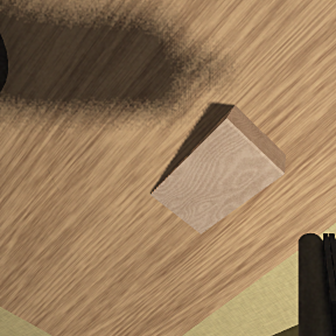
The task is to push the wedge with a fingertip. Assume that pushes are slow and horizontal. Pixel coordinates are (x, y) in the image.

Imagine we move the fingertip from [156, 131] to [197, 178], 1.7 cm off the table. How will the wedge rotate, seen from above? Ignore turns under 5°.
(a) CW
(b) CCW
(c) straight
b
